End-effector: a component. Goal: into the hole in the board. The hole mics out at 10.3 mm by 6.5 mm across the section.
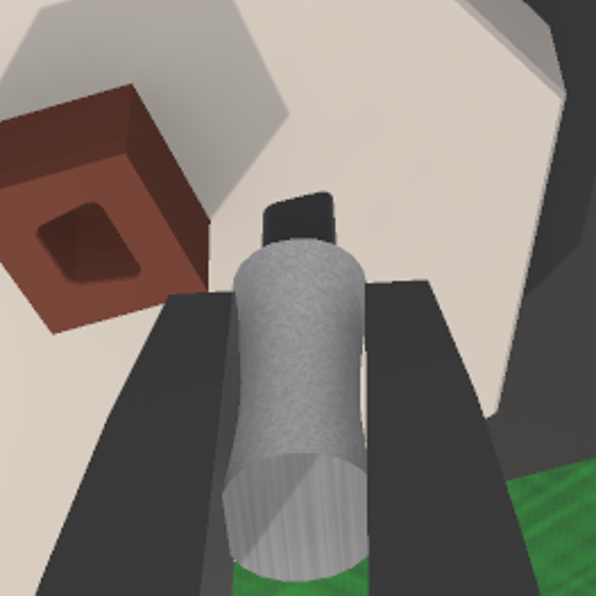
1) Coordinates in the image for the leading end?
(301, 234)
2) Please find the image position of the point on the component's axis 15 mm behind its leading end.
(300, 366)
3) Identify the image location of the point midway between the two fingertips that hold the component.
(304, 337)
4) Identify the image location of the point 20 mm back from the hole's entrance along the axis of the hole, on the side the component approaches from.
(64, 441)
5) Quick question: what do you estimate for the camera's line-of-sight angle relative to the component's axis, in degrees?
42°
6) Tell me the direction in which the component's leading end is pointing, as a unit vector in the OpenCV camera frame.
[-0.09, -0.50, 0.86]
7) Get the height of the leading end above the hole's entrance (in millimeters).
5 mm
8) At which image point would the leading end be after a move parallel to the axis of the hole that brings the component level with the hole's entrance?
(299, 190)
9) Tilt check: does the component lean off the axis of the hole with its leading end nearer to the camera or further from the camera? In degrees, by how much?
Further, 6°
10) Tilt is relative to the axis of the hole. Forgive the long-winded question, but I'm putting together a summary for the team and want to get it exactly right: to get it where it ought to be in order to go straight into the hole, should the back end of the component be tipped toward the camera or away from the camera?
Away
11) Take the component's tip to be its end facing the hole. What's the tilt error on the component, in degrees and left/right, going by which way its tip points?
2° right
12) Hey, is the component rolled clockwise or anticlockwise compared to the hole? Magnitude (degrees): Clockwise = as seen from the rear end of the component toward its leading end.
Clockwise, 15°
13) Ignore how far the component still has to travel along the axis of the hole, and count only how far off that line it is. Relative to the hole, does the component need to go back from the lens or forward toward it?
Back from the lens, 8 mm.
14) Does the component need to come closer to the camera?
No.
